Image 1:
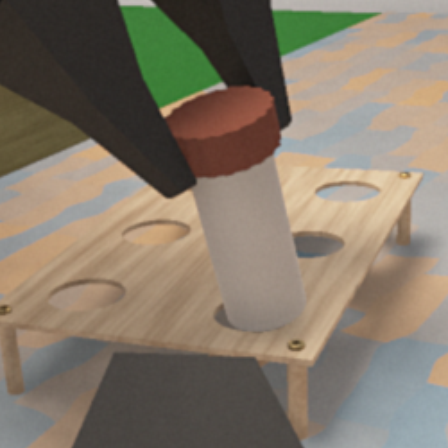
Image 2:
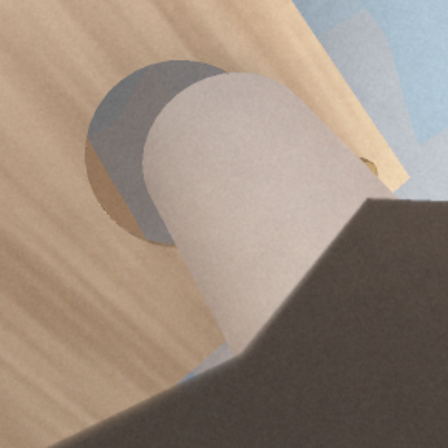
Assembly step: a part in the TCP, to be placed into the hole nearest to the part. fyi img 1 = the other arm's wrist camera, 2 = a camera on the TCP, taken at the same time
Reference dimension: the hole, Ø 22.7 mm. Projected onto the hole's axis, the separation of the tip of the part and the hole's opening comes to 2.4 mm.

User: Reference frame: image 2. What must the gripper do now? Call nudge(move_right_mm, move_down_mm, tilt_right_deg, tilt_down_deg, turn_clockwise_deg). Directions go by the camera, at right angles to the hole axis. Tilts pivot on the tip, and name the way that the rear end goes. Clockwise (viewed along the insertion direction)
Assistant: nudge(-4.9, 0.3, -1, -14, 0)
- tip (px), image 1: (267, 310)
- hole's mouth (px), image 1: (255, 312)
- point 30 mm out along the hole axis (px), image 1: (251, 206)
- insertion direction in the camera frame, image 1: [0.07, 0.90, 0.42]
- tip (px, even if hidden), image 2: (231, 155)
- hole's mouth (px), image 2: (185, 158)
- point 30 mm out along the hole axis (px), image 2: (264, 227)
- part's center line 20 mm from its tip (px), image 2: (293, 239)
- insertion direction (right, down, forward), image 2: [-0.46, -0.35, 0.82]
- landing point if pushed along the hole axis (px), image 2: (225, 151)
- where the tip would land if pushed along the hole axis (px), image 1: (267, 318)
